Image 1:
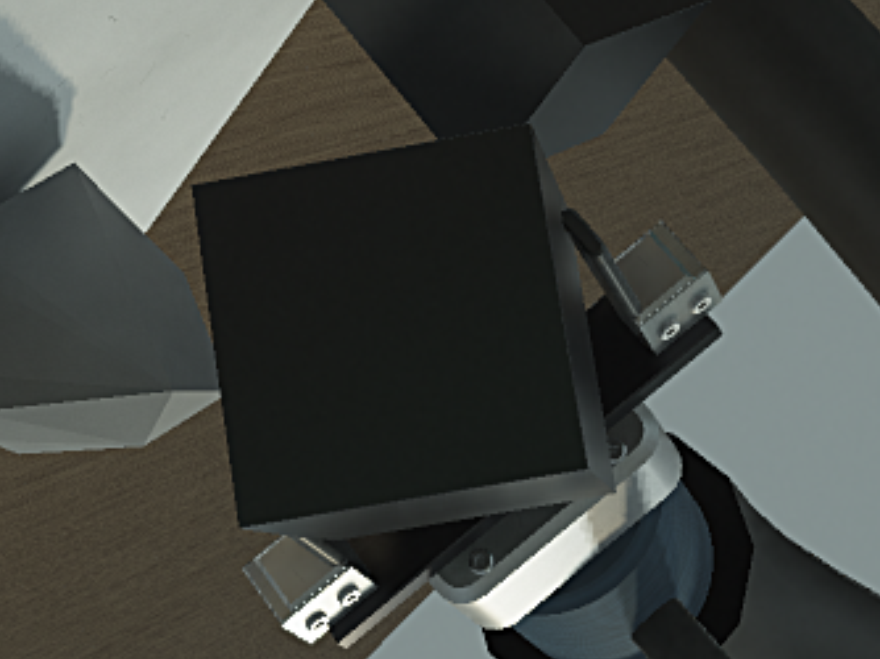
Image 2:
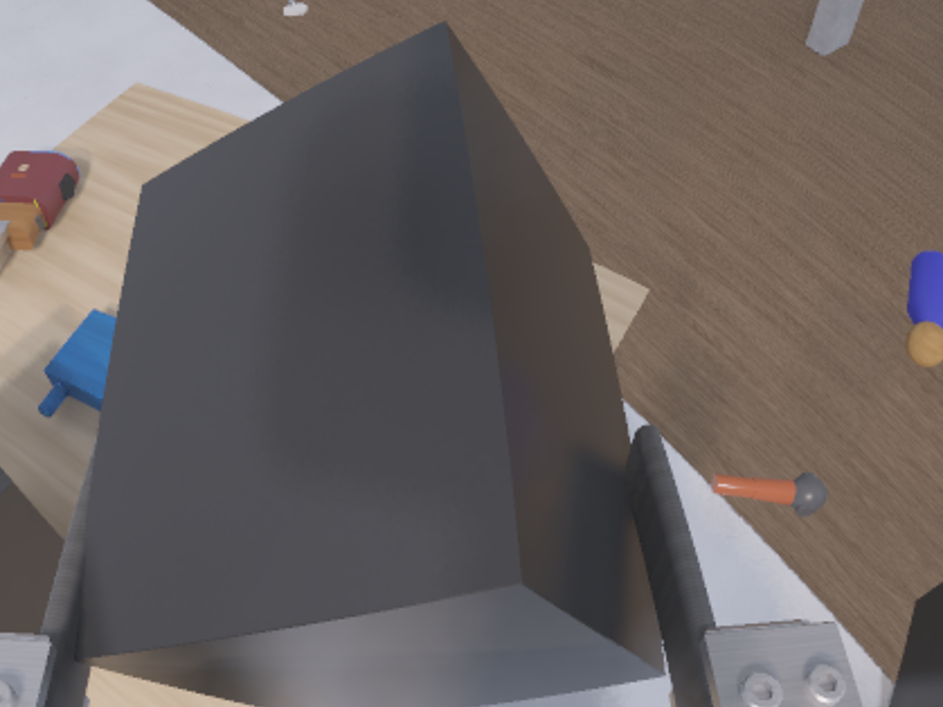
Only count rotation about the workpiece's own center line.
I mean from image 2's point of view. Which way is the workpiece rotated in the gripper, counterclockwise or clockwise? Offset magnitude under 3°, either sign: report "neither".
Counterclockwise

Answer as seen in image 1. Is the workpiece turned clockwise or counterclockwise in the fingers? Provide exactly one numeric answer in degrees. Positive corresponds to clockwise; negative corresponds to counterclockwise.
+30

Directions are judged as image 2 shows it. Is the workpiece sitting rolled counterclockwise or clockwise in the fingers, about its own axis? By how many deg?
Counterclockwise, 30°

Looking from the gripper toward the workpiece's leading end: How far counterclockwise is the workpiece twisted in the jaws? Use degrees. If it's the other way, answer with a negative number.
+30
